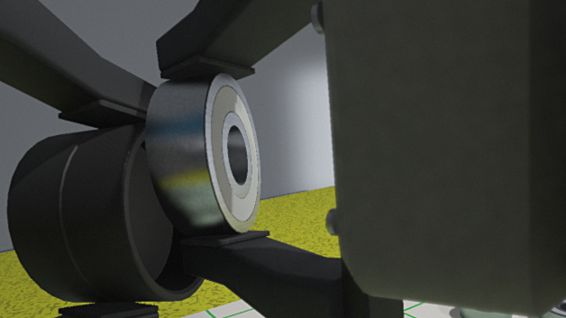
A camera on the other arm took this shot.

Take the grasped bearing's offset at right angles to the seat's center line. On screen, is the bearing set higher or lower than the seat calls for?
higher
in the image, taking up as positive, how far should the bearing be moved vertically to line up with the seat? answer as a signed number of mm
-15 mm
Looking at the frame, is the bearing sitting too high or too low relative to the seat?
Too high
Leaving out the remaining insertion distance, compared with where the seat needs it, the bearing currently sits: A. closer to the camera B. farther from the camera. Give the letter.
B
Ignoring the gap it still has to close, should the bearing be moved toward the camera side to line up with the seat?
Yes
